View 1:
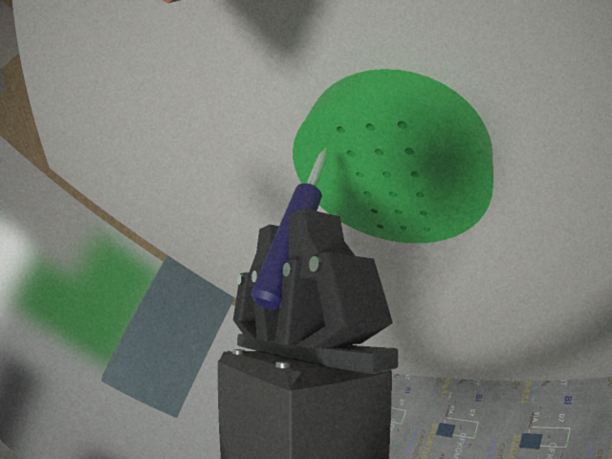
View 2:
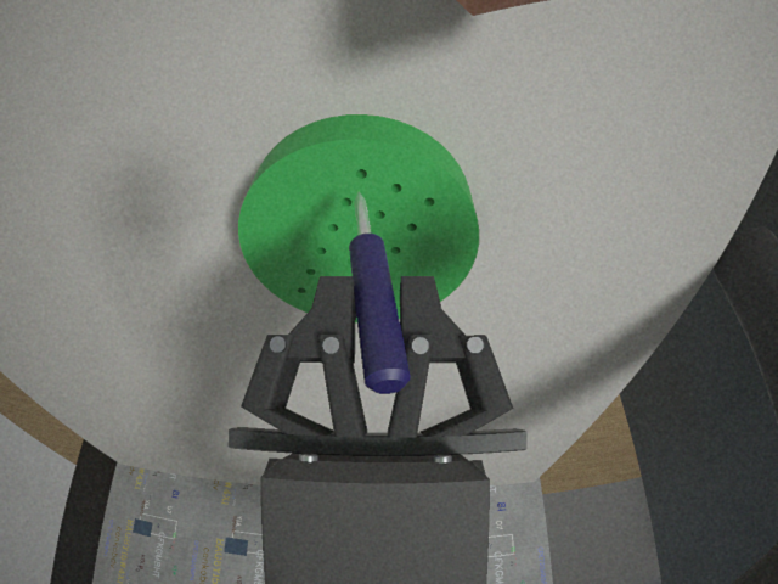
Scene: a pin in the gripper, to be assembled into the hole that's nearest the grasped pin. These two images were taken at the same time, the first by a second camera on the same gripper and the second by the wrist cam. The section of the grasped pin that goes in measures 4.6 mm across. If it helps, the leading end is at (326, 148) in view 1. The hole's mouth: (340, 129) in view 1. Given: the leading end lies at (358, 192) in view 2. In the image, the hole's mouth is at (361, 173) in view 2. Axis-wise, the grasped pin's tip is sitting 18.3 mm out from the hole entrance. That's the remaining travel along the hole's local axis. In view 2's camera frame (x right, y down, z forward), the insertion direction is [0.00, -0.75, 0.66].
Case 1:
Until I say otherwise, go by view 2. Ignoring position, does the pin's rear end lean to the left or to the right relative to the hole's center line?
right
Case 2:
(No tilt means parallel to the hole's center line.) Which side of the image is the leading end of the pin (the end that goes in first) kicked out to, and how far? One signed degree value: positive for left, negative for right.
8°
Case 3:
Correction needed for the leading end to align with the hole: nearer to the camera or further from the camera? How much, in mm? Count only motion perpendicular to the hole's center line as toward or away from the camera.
further, 3 mm
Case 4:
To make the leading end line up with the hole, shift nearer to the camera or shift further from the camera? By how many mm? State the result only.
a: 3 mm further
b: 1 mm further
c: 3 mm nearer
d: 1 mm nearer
a
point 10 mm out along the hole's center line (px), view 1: (335, 141)
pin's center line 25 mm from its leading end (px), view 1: (312, 182)
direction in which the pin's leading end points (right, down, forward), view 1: [0.28, -0.76, 0.58]
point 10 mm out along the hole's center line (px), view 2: (360, 186)
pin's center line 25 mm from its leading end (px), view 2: (364, 232)
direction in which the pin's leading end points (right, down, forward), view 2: [-0.14, -0.75, 0.65]
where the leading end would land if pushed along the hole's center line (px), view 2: (361, 168)
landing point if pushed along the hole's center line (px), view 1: (337, 126)
